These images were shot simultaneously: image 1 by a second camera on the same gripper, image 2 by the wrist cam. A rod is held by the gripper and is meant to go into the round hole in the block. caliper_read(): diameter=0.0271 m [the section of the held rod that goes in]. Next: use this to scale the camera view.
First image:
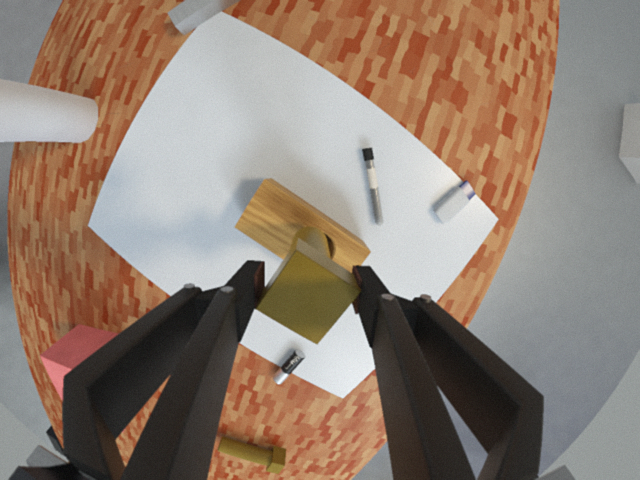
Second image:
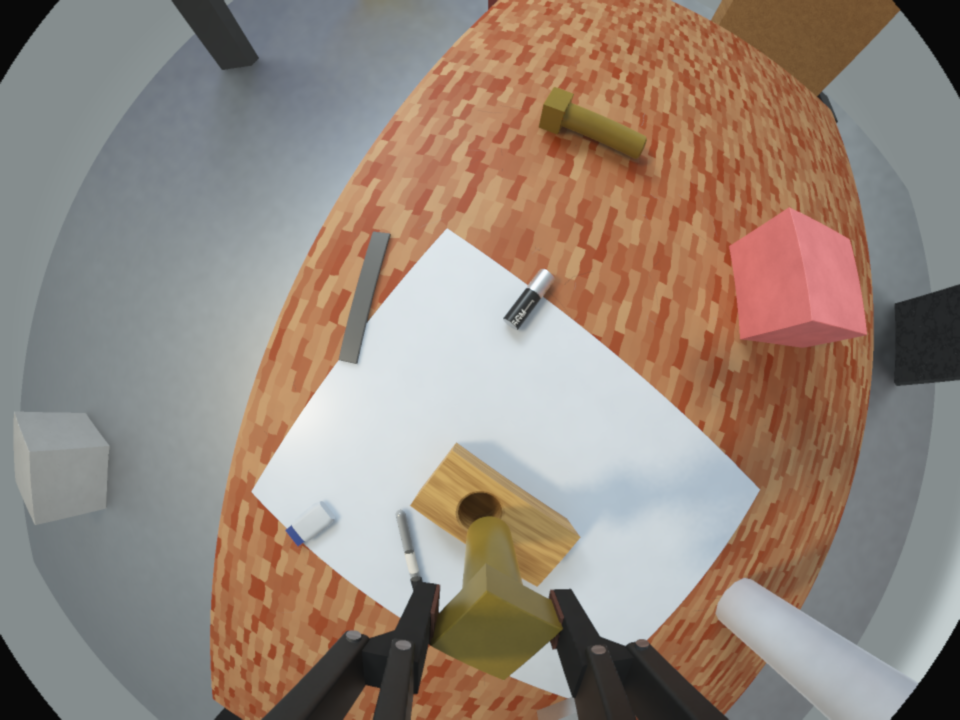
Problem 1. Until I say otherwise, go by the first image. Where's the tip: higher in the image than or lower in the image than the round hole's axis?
Higher

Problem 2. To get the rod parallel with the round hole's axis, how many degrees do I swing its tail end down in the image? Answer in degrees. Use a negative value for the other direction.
0
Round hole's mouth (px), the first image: (316, 248)
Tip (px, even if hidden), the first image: (309, 243)
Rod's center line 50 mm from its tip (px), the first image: (308, 263)
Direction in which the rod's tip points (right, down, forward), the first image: [-0.02, -0.24, 0.97]
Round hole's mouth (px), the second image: (480, 513)
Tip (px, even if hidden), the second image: (488, 535)
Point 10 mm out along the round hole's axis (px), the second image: (480, 518)
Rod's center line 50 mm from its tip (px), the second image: (491, 574)
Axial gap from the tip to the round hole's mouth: 15 mm
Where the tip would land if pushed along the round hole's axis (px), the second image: (488, 526)
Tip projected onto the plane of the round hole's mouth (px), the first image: (309, 238)
